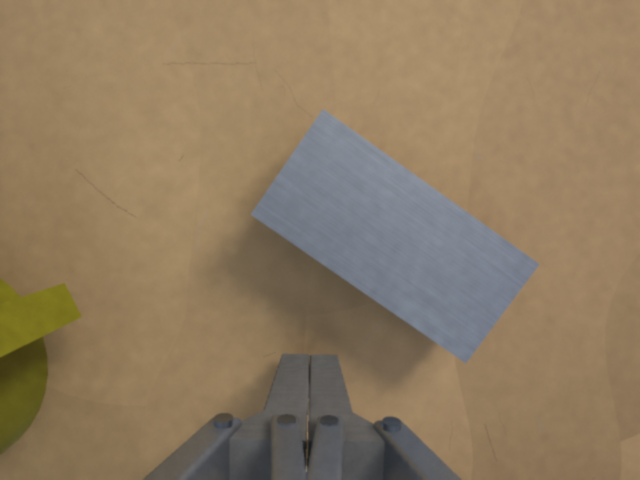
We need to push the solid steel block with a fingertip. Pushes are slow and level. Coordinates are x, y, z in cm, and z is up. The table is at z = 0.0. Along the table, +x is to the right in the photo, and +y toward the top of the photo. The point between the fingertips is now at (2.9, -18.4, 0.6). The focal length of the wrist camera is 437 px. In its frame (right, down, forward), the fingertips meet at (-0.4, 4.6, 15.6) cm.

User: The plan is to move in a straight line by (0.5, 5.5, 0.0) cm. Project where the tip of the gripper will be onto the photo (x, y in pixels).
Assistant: (322, 214)

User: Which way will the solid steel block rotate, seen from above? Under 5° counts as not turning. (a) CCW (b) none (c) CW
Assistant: c

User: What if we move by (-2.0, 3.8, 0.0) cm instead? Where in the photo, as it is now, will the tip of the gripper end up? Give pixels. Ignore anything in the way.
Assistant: (253, 263)

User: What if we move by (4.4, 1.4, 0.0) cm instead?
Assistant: (434, 331)

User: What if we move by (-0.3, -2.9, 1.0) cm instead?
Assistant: (300, 464)
